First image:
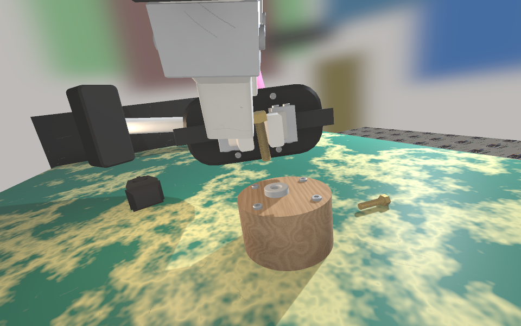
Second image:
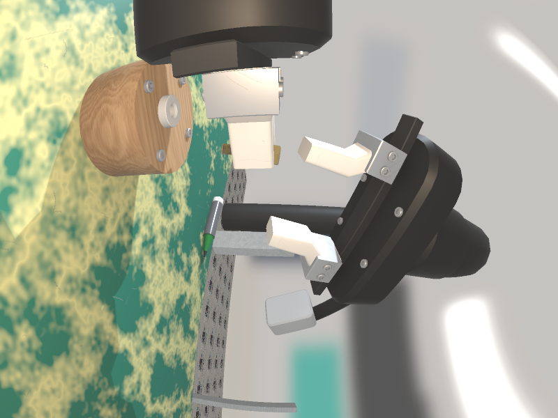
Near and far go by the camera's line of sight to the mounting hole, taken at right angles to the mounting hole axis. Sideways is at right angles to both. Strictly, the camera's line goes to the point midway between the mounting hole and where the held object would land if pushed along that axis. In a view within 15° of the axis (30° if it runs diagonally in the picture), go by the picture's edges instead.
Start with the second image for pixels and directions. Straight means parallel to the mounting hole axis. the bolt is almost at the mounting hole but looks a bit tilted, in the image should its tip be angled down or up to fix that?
its tip should be angled down.
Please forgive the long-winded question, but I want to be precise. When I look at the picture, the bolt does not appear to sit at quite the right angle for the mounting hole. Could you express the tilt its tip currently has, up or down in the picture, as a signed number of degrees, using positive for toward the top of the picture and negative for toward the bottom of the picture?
+7°
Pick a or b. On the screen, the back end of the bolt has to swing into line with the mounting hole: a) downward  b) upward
b
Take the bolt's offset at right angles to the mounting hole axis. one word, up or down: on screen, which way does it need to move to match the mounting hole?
up
